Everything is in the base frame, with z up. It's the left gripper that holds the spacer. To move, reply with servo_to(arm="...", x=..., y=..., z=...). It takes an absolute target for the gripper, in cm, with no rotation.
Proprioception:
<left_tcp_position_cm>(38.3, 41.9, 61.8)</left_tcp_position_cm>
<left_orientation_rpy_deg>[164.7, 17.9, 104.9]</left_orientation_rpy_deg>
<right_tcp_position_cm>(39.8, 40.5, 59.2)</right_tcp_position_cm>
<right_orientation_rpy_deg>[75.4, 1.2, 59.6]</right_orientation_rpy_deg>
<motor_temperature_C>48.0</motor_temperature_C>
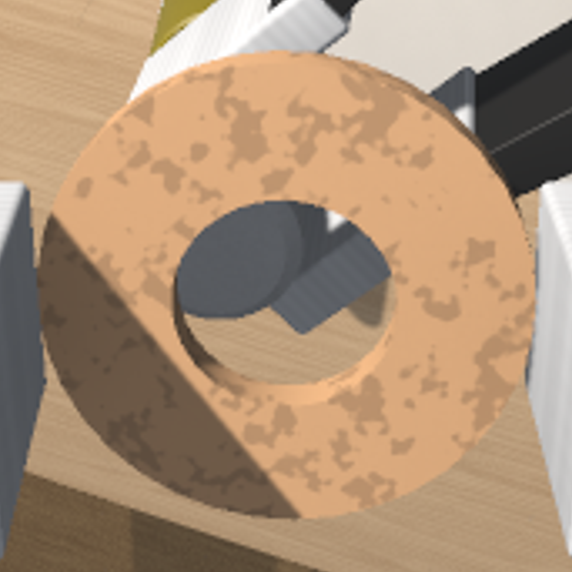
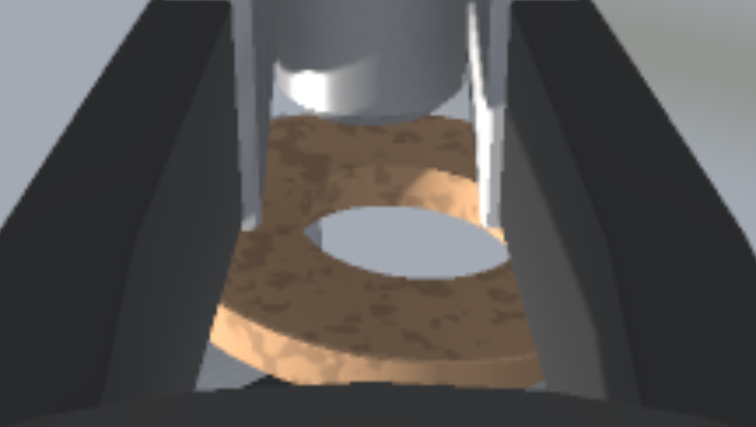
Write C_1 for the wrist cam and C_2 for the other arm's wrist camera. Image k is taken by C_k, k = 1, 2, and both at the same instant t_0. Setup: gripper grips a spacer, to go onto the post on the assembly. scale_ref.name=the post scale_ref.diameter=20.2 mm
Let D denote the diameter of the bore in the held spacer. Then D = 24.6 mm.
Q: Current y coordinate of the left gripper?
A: 41.9 cm
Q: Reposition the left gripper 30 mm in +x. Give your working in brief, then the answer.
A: Now at (38.3, 41.9, 61.8)
Move by (3.0, 0.0, 0.0)
x: 38.3 + 3.0 = 41.3
y: 41.9 + 0.0 = 41.9
z: 61.8 + 0.0 = 61.8
Answer: servo_to(arm="left", x=41.3, y=41.9, z=61.8)
